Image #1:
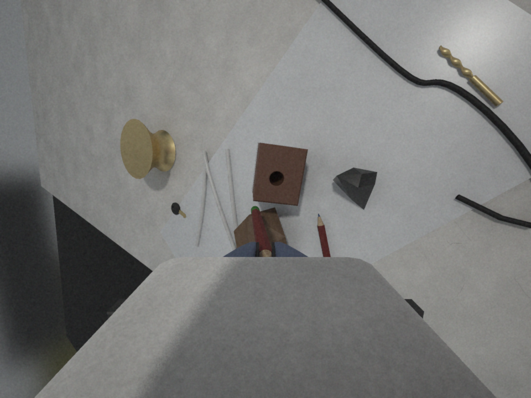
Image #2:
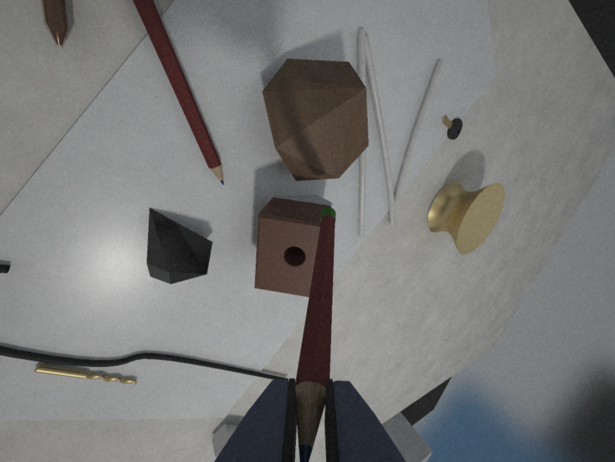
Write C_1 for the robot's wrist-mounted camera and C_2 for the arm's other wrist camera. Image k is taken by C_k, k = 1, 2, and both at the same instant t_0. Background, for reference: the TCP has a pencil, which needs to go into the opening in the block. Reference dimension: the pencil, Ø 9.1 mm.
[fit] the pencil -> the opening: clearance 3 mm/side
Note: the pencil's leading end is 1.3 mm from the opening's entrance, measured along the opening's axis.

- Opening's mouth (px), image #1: (276, 178)
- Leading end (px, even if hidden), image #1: (255, 209)
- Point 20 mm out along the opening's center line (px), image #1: (279, 182)
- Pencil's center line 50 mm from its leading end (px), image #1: (258, 223)
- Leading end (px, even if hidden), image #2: (328, 213)
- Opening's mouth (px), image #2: (294, 256)
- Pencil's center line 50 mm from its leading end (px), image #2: (324, 255)
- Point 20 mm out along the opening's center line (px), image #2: (290, 271)
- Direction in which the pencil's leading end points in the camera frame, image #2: [0.12, -0.44, 0.89]
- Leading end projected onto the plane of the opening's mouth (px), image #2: (328, 212)
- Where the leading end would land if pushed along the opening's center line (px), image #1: (255, 209)
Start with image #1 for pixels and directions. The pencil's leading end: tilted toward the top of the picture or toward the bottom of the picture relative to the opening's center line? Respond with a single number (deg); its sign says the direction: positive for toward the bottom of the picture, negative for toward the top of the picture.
4
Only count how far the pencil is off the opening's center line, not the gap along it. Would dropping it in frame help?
No
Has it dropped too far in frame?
Yes
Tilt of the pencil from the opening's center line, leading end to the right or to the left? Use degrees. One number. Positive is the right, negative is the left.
-1
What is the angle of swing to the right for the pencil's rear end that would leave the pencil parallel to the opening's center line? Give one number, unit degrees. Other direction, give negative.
-1
